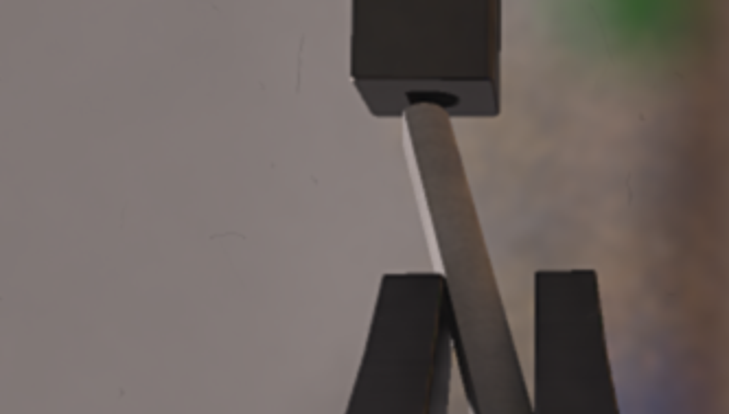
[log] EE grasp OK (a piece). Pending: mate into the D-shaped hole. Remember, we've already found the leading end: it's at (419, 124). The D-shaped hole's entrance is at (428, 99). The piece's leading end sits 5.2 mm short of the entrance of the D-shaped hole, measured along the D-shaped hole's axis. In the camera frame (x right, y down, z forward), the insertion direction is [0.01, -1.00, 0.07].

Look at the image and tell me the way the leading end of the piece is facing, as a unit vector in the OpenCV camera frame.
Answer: [-0.24, -0.81, 0.54]
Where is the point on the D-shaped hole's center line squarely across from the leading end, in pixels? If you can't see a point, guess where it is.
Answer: (427, 138)
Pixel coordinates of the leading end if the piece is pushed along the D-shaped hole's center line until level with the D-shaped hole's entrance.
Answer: (420, 83)
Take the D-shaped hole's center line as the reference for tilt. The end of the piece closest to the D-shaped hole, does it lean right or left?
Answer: It leans left.
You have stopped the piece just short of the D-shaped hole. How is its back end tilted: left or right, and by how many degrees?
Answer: Right, 12°
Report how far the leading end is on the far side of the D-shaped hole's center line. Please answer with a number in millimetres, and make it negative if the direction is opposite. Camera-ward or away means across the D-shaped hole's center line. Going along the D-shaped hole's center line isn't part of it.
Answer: -7.3
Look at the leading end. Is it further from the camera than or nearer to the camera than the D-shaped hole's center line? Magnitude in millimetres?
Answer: Nearer, 7.3 mm
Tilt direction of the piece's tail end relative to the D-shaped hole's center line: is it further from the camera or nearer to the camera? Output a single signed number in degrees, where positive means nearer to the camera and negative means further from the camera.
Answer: +31
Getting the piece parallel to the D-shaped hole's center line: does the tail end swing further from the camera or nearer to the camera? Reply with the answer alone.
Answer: Further
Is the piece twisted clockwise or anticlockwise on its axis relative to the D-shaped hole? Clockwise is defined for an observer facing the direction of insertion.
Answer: Clockwise
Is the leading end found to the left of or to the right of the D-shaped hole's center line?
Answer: Left
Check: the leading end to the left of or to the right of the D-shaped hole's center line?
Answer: Left
